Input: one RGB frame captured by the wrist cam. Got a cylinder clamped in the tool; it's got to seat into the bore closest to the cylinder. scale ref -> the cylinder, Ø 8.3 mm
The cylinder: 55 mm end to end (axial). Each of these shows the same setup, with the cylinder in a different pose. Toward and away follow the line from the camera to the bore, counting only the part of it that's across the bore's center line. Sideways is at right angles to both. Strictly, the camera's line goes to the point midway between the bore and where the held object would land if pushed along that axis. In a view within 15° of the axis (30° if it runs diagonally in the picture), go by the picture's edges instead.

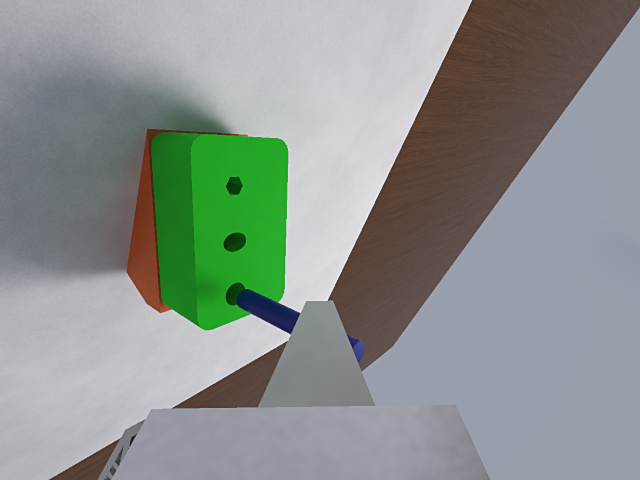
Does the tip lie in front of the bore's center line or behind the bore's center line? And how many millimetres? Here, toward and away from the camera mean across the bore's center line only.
0.0 mm
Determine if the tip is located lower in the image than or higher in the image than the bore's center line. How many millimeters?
0.0 mm
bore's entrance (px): (235, 294)

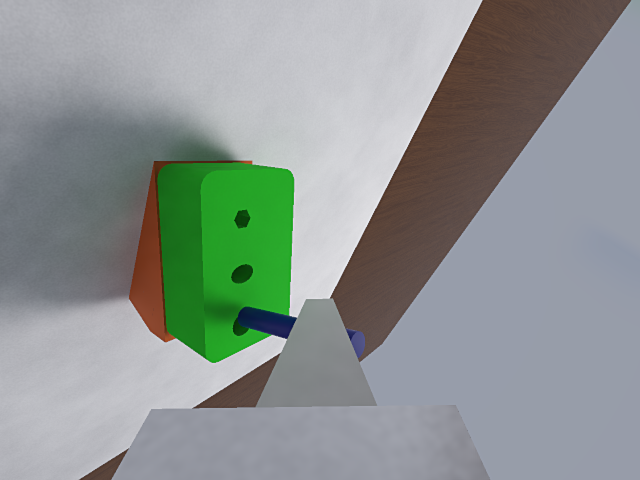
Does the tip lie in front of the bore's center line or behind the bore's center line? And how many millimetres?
2.7 mm in front
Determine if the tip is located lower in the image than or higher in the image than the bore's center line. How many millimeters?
3.4 mm higher
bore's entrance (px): (242, 324)

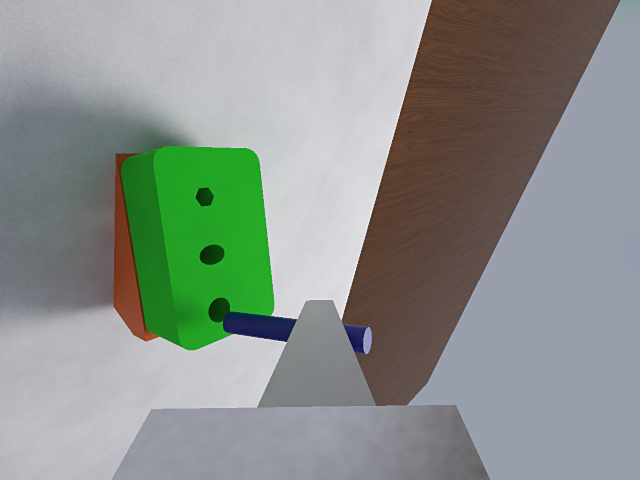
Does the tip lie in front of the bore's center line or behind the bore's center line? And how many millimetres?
1.6 mm behind
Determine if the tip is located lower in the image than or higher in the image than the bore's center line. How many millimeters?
3.3 mm lower
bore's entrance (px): (219, 309)

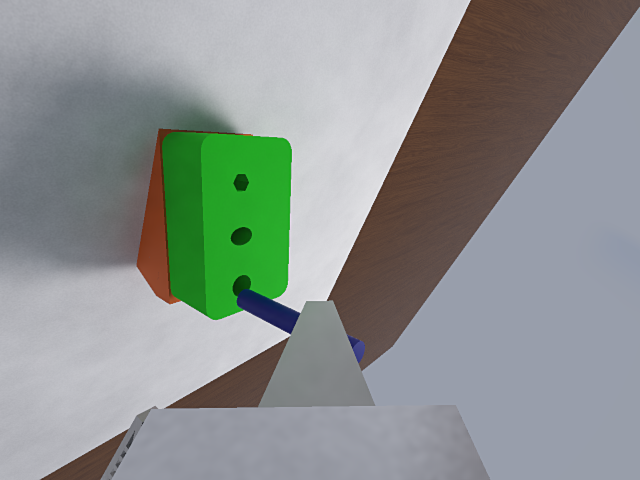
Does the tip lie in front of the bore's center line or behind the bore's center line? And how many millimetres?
5.2 mm in front
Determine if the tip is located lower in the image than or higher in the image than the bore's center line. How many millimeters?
4.2 mm lower
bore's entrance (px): (241, 285)

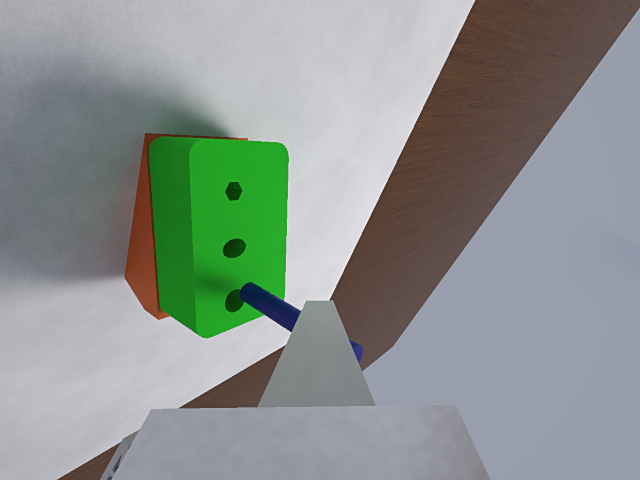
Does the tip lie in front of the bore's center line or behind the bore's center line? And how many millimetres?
0.4 mm behind
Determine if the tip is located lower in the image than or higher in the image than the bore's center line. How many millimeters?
5.5 mm higher
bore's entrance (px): (235, 300)
